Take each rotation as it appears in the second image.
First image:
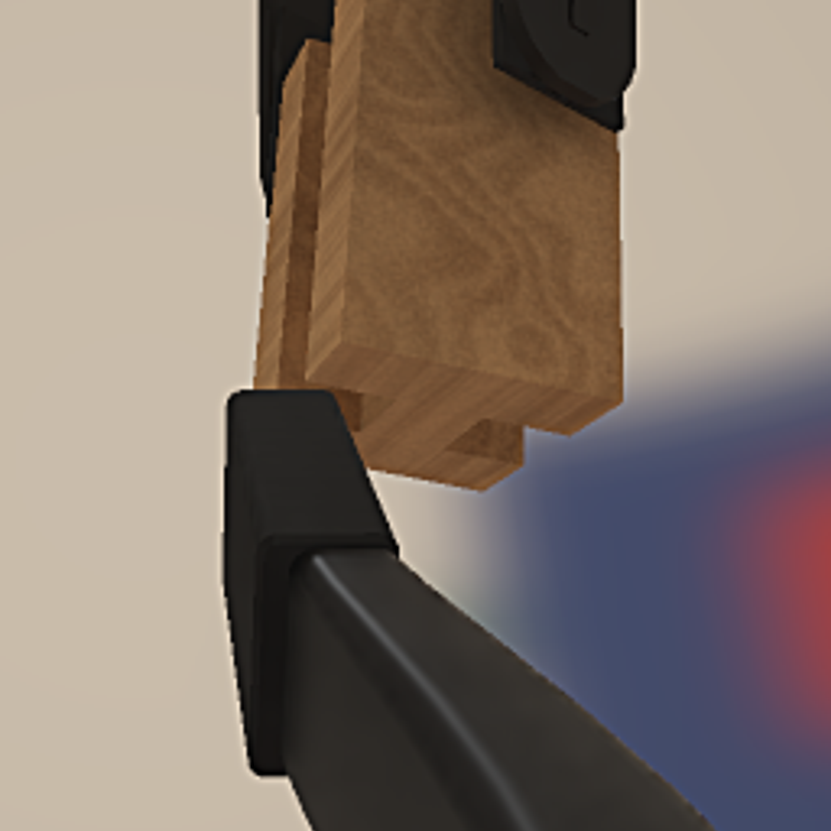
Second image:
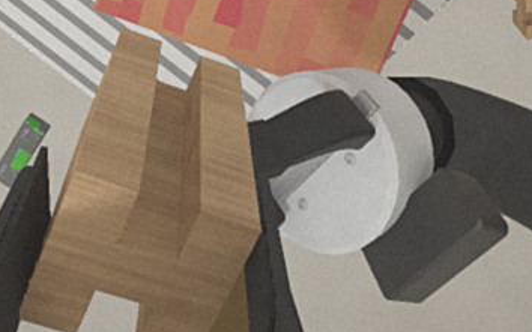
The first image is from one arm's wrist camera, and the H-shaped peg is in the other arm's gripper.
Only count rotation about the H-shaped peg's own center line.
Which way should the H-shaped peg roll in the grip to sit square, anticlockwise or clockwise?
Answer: anticlockwise
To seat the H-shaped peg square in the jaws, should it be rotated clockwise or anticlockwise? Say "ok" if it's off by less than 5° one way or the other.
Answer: anticlockwise
